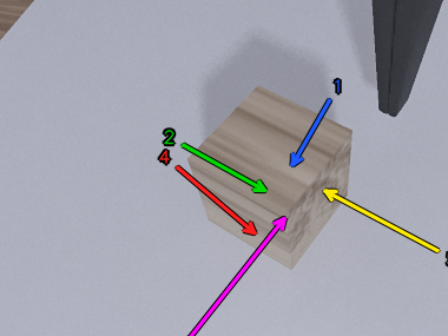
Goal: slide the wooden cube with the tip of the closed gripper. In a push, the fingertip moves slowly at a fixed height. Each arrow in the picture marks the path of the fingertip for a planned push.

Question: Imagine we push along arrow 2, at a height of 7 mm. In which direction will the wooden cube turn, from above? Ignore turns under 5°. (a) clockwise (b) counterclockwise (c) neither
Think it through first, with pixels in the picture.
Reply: The push goes from (183, 145) to (264, 190).
In the picture, it goes mostly right.
The center of mass is at (275, 178). Projected to the push's height, it's at (277, 197).
The push's line passes through the center of mass.
Pushing right, through the center of mass, slides it with almost no turn.
Answer: c
